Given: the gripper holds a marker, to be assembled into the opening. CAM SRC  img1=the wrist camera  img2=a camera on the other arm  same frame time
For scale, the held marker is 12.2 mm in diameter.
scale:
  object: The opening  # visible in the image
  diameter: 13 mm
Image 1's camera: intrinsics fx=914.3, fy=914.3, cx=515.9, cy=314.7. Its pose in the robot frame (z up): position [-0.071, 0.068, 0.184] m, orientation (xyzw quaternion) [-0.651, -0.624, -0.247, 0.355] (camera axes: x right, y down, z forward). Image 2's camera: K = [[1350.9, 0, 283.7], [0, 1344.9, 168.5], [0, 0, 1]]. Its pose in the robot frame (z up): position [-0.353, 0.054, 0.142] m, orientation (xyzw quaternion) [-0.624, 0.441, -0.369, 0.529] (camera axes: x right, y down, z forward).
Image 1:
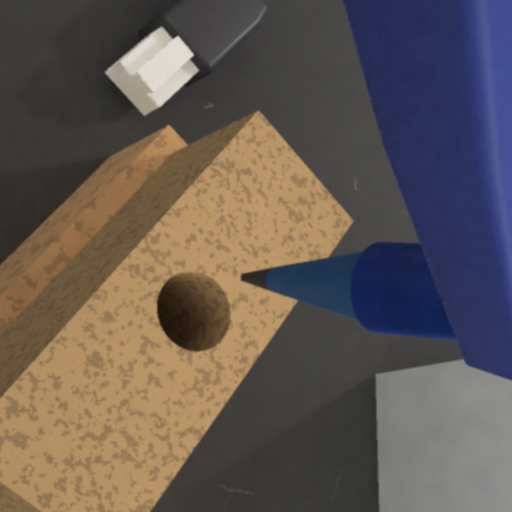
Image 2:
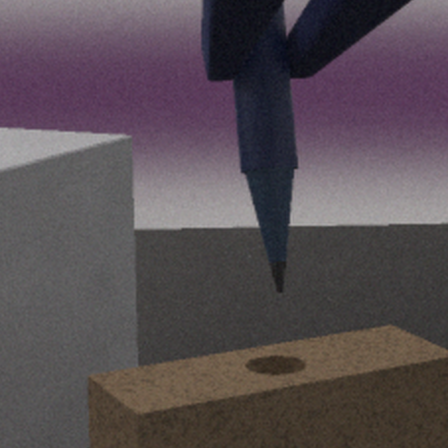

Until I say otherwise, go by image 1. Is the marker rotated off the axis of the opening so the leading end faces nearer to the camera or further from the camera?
Nearer
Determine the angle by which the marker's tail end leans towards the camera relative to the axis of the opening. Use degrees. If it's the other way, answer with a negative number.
-5
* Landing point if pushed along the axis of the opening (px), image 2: (280, 369)
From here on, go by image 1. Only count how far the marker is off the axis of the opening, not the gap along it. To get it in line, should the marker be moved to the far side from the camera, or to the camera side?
To the far side from the camera, 1.2 mm.
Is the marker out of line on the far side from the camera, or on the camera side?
On the camera side, 1.2 mm.
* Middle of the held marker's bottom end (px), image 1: (243, 277)
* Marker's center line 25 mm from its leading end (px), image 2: (269, 173)
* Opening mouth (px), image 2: (276, 365)
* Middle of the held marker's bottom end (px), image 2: (280, 292)
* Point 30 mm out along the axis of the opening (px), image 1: (312, 277)
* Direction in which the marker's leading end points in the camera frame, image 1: [-0.86, -0.07, 0.50]
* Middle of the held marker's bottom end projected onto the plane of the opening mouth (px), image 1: (182, 296)
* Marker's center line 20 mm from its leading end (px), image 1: (347, 284)
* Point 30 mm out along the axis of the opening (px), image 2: (274, 226)
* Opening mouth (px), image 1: (194, 311)
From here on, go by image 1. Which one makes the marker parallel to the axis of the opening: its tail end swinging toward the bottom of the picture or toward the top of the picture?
Up
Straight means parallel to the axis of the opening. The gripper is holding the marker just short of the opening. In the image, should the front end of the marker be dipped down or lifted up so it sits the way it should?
down
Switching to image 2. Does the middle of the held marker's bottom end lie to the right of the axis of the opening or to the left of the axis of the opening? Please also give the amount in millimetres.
1.0 mm right
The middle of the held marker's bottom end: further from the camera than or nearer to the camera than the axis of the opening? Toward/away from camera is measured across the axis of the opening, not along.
Nearer
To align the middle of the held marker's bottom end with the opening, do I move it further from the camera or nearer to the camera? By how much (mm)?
2.9 mm further
